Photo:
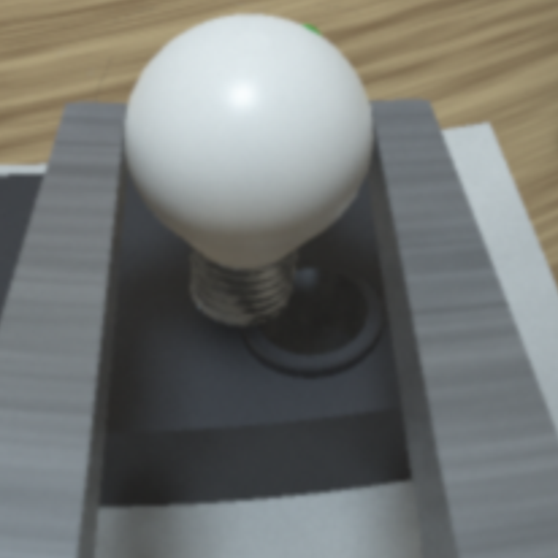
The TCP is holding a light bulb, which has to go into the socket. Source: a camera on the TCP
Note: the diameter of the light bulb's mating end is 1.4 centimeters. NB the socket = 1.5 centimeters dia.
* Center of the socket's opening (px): (311, 311)
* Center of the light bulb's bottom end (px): (241, 289)
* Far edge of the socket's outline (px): (309, 269)
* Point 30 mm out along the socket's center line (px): (314, 164)
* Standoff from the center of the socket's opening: 0.5 mm
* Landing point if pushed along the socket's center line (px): (242, 291)
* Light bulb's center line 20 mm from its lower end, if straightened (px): (237, 196)
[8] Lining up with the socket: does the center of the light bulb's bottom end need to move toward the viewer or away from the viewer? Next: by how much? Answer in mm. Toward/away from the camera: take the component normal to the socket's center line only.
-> 3.9 mm toward
